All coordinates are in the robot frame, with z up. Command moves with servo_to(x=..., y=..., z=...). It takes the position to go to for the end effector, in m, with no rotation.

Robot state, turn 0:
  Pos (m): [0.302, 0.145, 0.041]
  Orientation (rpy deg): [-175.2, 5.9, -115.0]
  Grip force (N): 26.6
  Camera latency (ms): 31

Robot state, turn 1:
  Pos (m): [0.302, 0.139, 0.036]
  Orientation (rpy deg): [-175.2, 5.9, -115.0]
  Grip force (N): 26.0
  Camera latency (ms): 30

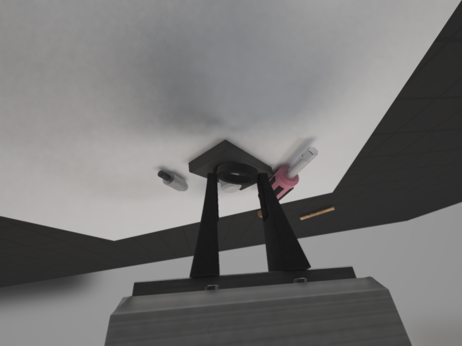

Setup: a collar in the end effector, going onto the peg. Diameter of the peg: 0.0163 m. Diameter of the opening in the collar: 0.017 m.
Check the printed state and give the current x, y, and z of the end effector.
[0.302, 0.139, 0.036]
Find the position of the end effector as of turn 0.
[0.302, 0.145, 0.041]
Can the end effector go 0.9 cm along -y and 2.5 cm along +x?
servo_to(x=0.327, y=0.130, z=0.036)
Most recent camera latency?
30 ms
